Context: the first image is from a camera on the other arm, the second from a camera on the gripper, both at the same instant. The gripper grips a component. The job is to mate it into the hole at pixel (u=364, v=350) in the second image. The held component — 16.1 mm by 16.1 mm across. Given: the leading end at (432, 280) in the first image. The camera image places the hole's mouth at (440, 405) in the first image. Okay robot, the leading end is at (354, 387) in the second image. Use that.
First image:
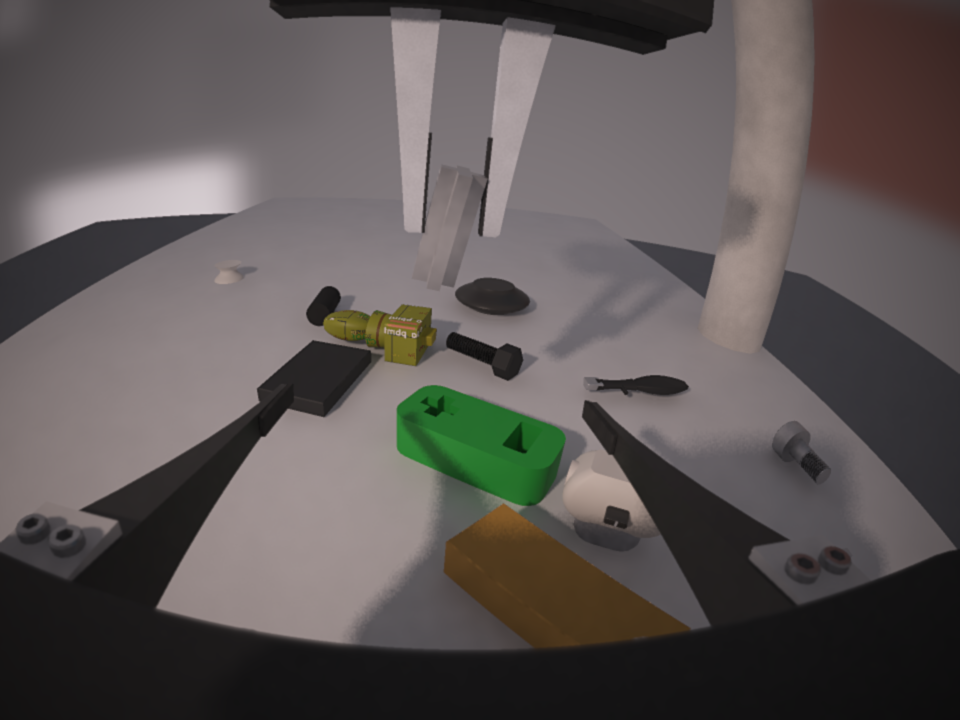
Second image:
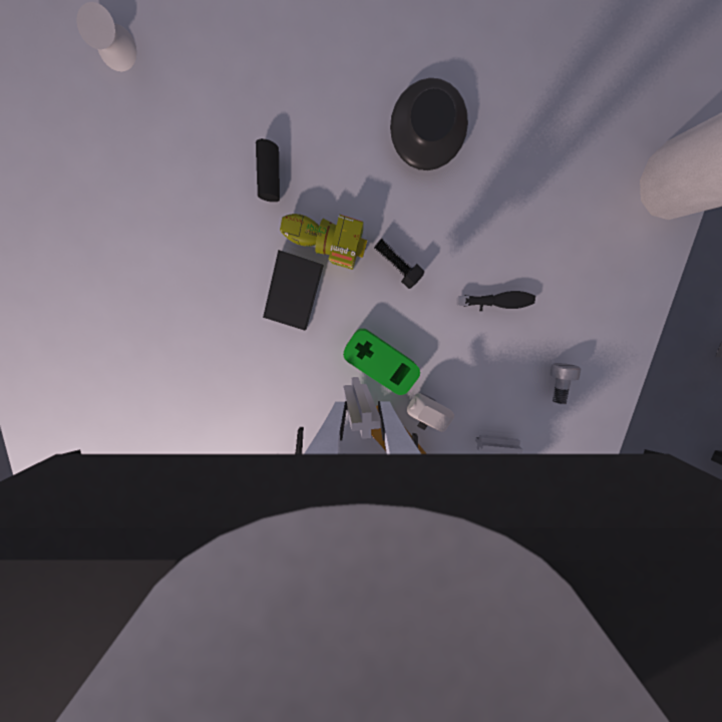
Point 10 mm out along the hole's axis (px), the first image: (441, 387)

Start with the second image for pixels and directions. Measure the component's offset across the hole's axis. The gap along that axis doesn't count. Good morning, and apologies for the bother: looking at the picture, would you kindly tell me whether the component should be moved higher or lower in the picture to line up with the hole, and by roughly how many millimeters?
Higher, by 13 mm

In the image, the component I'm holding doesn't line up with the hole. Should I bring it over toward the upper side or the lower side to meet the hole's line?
upper
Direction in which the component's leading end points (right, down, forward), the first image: [-0.29, 0.79, 0.54]
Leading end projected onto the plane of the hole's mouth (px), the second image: (356, 363)
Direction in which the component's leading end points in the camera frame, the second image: [-0.18, -0.33, 0.93]
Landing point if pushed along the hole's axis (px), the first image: (425, 421)
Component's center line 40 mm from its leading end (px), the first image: (461, 179)

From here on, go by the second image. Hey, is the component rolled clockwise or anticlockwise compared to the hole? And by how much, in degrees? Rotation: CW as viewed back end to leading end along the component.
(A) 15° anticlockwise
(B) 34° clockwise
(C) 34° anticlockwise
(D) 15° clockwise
C

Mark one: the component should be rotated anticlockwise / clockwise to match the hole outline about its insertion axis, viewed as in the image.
clockwise

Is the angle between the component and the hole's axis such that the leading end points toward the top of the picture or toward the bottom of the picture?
Up
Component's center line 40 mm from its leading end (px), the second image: (365, 422)
